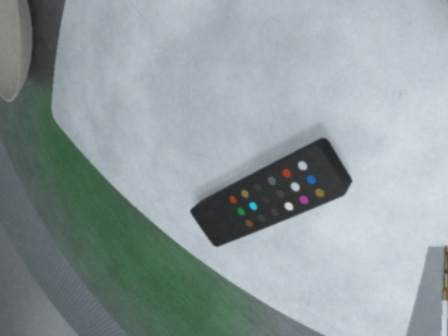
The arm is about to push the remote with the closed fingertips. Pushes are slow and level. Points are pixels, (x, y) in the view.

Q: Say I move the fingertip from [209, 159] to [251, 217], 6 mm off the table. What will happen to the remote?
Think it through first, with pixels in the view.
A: In the view, it goes mostly down.
The center of mass is at [261, 199].
The push's line passes left of the center of mass.
Pushing down, left of the center of mass, turns it counterclockwise.
Answer: It slides, and turns counterclockwise by about 25° (seen from above).
